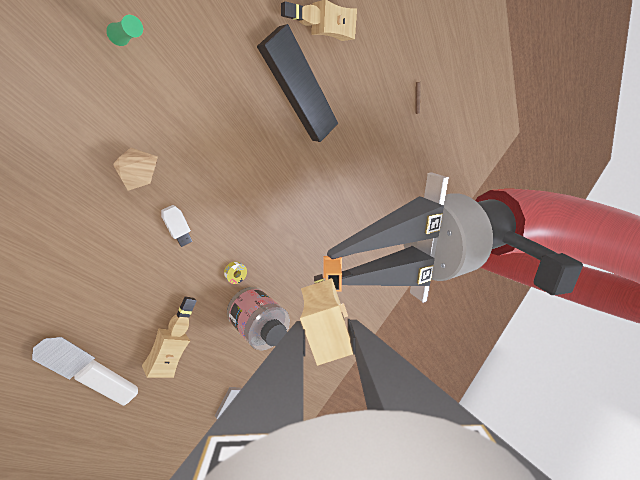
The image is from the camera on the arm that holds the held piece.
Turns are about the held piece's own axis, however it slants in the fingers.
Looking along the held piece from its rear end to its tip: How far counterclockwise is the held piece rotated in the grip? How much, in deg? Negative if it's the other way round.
+18

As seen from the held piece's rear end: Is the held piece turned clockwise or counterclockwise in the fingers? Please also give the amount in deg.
18 degrees counterclockwise

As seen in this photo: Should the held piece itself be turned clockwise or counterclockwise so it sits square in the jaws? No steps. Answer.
clockwise

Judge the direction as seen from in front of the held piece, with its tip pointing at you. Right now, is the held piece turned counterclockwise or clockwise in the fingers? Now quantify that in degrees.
18 degrees clockwise
